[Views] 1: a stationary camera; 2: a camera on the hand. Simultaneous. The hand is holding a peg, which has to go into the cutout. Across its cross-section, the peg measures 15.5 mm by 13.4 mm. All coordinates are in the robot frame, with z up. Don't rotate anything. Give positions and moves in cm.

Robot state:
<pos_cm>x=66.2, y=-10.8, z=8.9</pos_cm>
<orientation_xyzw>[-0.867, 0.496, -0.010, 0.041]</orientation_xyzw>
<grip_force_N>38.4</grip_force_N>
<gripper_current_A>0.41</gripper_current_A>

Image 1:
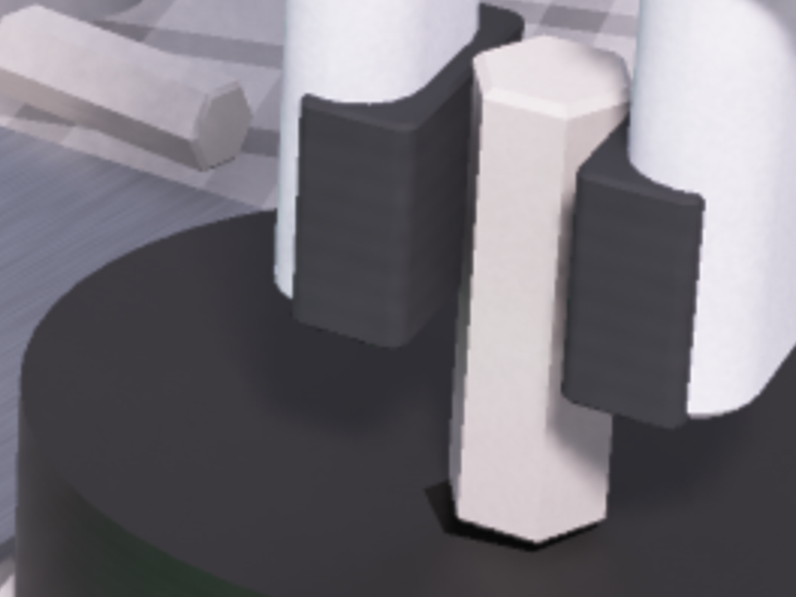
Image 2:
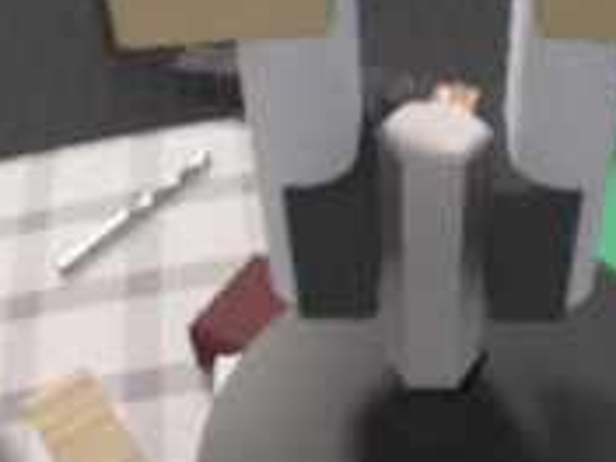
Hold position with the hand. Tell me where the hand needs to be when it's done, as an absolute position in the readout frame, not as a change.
x=66.2, y=-10.8, z=8.9
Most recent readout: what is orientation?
[-0.867, 0.496, -0.010, 0.041]
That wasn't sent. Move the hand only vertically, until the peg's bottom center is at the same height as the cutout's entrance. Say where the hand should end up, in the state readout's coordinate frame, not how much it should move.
x=66.2, y=-10.8, z=8.8
